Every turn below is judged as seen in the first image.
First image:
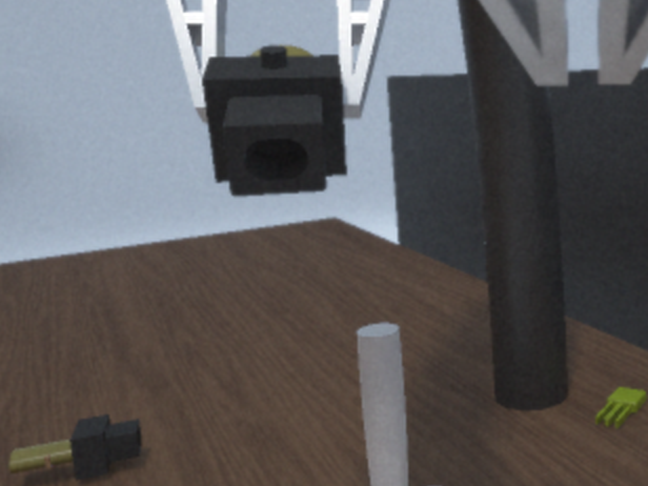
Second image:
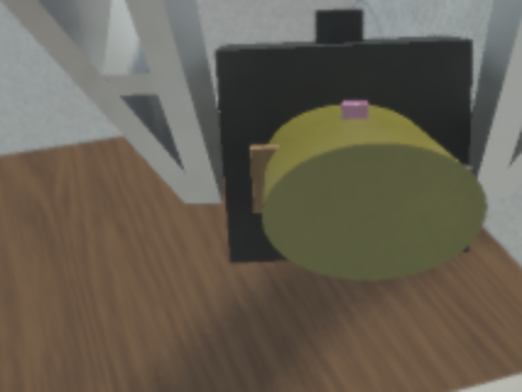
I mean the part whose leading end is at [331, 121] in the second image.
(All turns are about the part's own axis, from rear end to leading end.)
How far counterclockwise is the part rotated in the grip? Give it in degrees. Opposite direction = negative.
-1
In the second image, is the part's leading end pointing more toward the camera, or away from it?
Away
